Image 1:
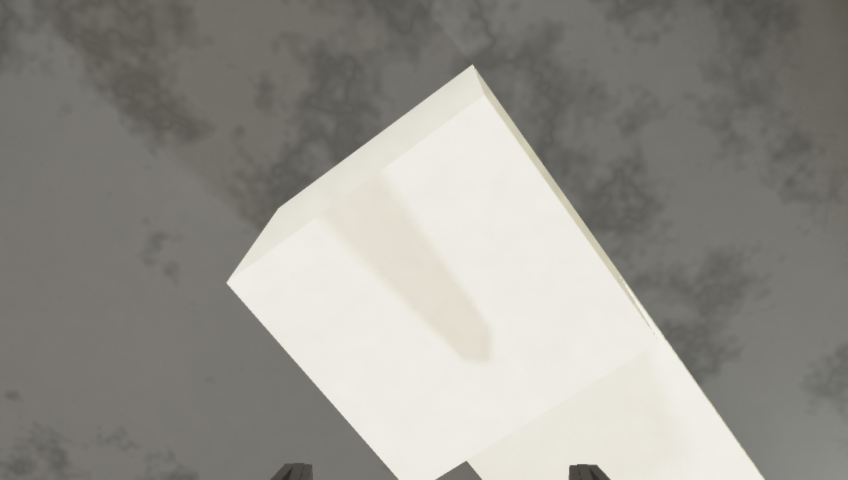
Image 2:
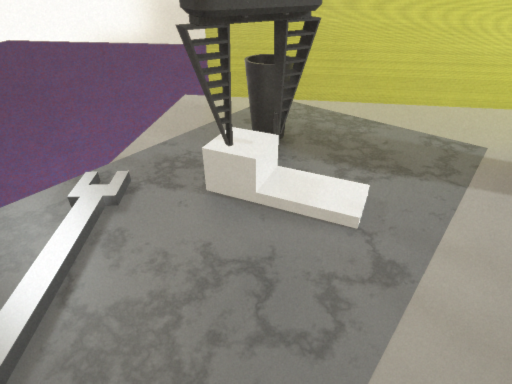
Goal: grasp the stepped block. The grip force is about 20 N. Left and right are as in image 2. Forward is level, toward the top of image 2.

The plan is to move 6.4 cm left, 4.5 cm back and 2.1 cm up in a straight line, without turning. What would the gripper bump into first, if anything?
Nothing
